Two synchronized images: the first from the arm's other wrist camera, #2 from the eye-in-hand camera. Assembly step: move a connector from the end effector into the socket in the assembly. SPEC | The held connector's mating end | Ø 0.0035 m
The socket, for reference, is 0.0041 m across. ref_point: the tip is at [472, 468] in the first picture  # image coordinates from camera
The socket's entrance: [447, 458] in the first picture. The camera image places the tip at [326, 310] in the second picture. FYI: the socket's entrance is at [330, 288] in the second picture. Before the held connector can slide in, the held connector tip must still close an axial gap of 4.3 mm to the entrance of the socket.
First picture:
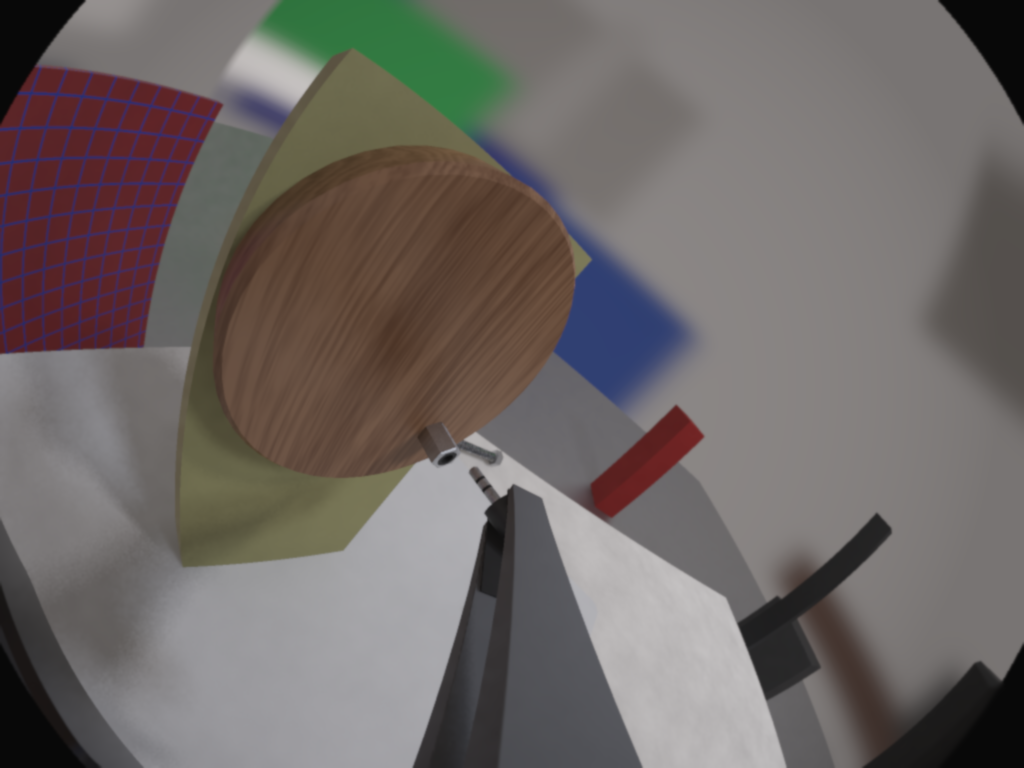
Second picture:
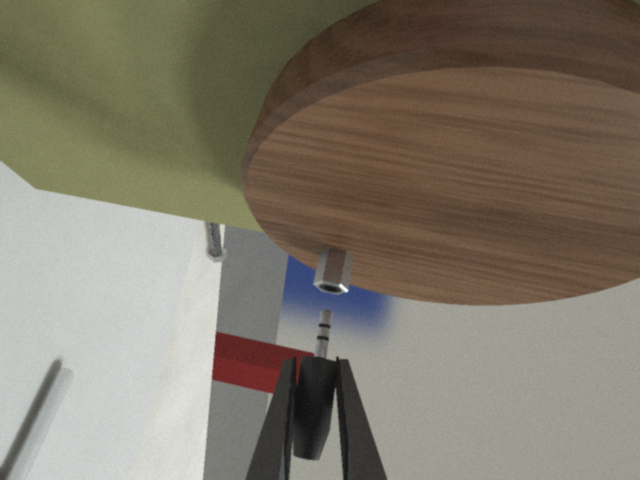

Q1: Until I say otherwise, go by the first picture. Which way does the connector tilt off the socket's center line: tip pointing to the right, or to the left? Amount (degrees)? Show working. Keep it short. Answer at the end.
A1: Tip at [472, 468]
10 mm back along its center line: [490, 493]
If it were straight, that would be at [488, 495]
The difference has a component of 2.3 px to the right
At about 3.31 px/mm, that's 2.3 / 3.31 = 0.7 mm
Its back end leans asin(0.7 / 10) = 4° that way, so its tip points to the left
Final answer: 4° left
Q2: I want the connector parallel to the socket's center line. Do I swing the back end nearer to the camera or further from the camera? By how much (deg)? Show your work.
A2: Tip at [472, 468]
10 mm back along its center line: [490, 493]
If it were straight, that would be at [488, 495]
The difference has a component of 0.0 px further from the camera
At about 0.92 px/mm, that's 0.0 / 0.92 = 0.0 mm
Its back end leans asin(0.0 / 10) = 0° that way
Final answer: 0°
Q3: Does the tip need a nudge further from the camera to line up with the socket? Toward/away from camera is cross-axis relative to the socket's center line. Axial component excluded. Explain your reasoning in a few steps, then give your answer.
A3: The first picture: tip at [472, 468], socket at [447, 458]
The second picture: tip at [326, 310], socket at [330, 288]
Let g be the gap along the axis, d the offset away from the first picture's camera, and s the offset to the right in the first picture
s ≈ 5.0 mm
In the first picture it looks 6.6 mm out along the axis: 0.91 g + 0.41 d - 0.01 s = 6.6
In the second picture it looks 0.3 mm across the axis (right is positive): -0.58 d + 0.82 s = 0.3
Solving: g = 4.4 mm, d = 6.6 mm
Final answer: No
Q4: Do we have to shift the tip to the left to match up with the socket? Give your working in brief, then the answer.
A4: Tip at [472, 468], socket at [447, 458]
Gap along the axis ≈ 4.3 mm
Pushed straight in, it lands at [465, 458]
Its miss has a component of 16.3 px to the right
Scale that way ≈ 3.24 px/mm
Offset = 16.3 / 3.24 = 5.0 mm
Final answer: Yes
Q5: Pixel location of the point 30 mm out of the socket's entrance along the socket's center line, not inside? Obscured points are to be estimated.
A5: [500, 545]
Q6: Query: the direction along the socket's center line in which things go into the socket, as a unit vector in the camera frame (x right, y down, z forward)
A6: [-0.54, -0.70, 0.48]
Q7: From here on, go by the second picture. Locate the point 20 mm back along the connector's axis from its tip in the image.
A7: [316, 382]
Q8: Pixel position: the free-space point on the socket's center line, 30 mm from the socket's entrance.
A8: [307, 402]
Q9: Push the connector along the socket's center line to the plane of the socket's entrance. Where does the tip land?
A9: [329, 297]
